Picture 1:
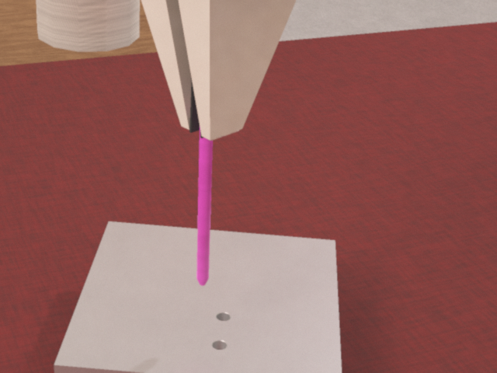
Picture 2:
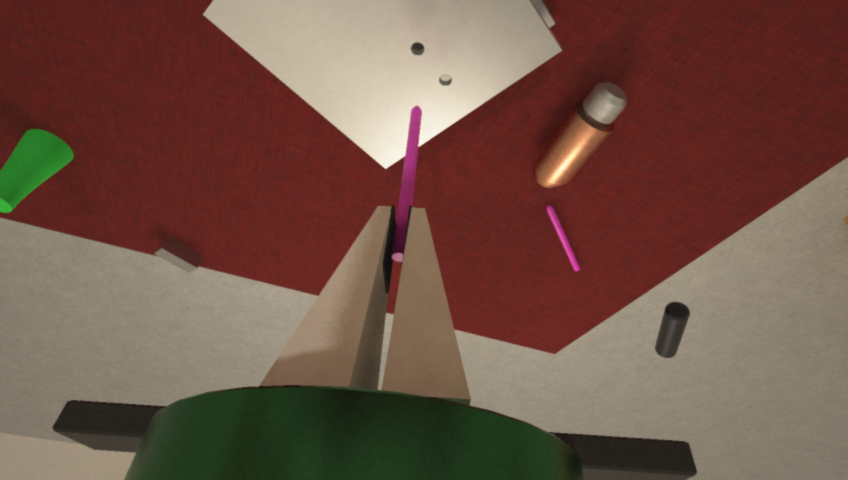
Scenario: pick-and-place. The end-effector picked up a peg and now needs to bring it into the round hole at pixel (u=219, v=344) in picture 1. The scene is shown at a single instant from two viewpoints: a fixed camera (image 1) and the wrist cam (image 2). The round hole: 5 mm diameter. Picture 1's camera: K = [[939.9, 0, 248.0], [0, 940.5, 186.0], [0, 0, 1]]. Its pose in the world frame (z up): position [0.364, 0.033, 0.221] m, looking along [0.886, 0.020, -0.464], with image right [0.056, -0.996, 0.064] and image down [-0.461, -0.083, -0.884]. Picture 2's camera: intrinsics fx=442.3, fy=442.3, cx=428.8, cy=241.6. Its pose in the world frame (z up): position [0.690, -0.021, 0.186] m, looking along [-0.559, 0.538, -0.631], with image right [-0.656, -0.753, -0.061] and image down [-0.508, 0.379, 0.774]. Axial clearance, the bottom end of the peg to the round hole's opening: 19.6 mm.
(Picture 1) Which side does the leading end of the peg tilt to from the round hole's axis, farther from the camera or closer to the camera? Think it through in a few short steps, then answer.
If it were straight, the peg would be seen about 56° from end-on
It's seen about 55° from end-on
Its tail end leans 56 - 55 = 1° closer to the camera, so its leading end points farther from the camera
=> farther
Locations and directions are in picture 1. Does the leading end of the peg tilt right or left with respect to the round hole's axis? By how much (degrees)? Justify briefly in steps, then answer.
Leading end at (202, 284)
50 mm back along its center line: (205, 151)
If it were straight, that would be at (209, 149)
The difference has a component of 3.2 px left
At about 3.23 px/mm, that's 3.2 / 3.23 = 1.0 mm
Its tail end leans asin(1.0 / 50) = 1° that way, so its leading end points right
=> 1° right
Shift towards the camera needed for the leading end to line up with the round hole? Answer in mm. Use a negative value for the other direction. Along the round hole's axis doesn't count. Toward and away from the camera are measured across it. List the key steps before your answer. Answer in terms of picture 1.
Picture 1: leading end at (202, 284), round hole at (219, 344)
Picture 2: leading end at (417, 107), round hole at (445, 80)
Let g be the gap along the axis, d the offset away from picture 1's camera, and s the offset to the right in picture 1
s ≈ -6.9 mm
In picture 1 it looks 19.7 mm out along the axis: 0.8 g + 0.61 d + 0.01 s = 19.7
In picture 2 it looks 10.2 mm out along the axis: 0.51 g - 0.59 d - 0.62 s = 10.2
Solving: g = 19.5 mm, d = 6.8 mm
=> 6.8
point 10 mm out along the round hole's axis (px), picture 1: (221, 320)
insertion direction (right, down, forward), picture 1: [-0.06, 0.88, 0.46]
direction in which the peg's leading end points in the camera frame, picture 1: [-0.04, 0.87, 0.49]
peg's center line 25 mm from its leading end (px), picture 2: (411, 153)
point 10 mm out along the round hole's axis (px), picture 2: (444, 94)
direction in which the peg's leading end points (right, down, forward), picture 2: [0.06, -0.79, 0.60]
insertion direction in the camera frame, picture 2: [0.06, -0.77, 0.63]
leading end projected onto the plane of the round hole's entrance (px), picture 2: (420, 79)
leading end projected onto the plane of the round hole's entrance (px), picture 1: (200, 331)
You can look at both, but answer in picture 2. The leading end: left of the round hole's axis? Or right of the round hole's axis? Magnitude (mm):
9.7 mm left
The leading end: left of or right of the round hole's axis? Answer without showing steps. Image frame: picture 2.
left
